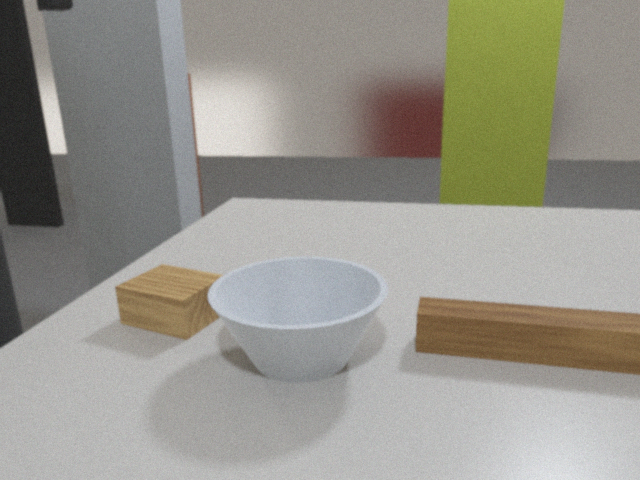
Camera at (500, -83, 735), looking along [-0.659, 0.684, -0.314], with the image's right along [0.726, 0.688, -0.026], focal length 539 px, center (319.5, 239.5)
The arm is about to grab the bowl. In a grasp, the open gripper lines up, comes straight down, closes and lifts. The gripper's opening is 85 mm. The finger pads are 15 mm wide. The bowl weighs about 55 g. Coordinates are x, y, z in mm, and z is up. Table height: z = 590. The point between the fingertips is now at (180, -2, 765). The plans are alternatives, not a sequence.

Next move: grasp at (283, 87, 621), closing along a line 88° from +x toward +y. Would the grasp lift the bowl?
No

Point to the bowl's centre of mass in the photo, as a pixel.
(300, 325)

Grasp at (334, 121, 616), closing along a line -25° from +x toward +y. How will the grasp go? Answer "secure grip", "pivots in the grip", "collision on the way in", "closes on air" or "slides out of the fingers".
slides out of the fingers
